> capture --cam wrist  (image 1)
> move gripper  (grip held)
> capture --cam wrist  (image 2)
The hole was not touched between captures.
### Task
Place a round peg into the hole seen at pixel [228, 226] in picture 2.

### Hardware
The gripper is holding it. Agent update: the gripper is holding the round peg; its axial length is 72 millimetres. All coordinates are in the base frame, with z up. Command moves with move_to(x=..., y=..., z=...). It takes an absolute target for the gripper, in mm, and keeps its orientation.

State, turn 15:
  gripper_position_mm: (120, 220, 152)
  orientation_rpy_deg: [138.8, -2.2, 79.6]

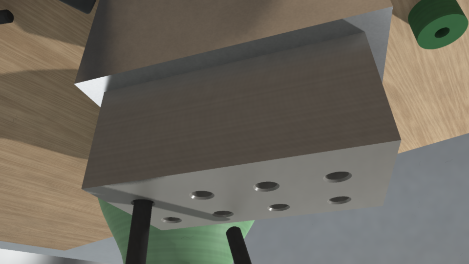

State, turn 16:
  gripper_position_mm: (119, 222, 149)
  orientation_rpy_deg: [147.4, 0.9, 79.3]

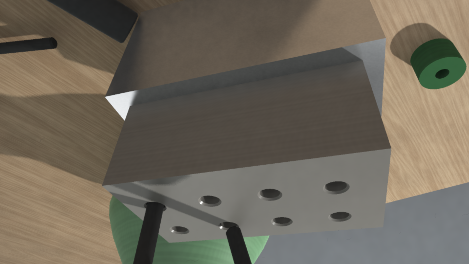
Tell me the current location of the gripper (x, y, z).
(119, 222, 149)

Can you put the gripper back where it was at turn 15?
move_to(x=120, y=220, z=152)

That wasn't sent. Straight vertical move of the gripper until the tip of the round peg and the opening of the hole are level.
move_to(x=119, y=222, z=148)

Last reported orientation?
[147.4, 0.9, 79.3]
